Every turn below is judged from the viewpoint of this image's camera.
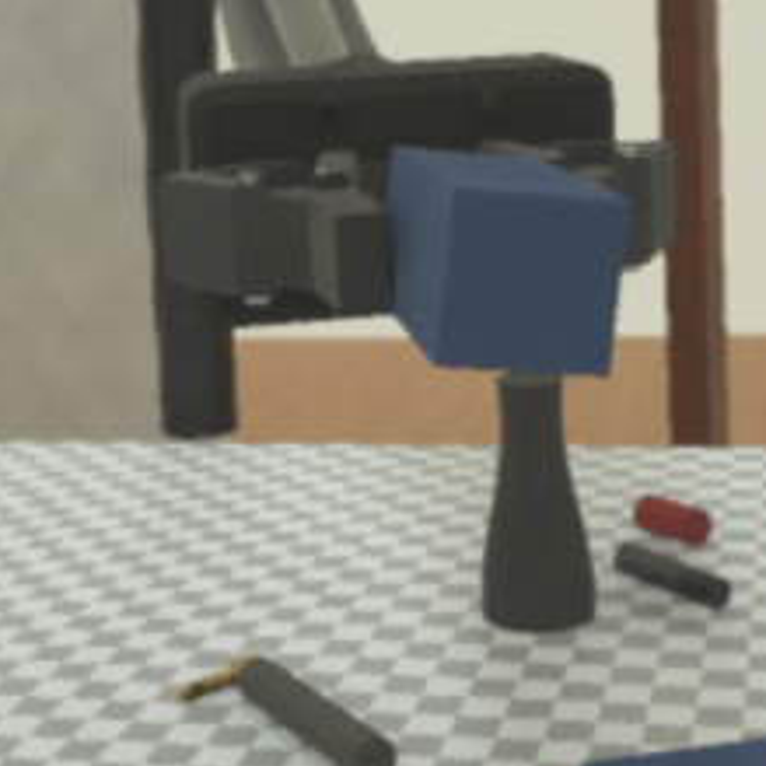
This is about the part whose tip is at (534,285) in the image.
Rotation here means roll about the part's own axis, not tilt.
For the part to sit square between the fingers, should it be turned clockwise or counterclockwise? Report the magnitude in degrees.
Counterclockwise, 8.6 deg

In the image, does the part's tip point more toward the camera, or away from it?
Toward
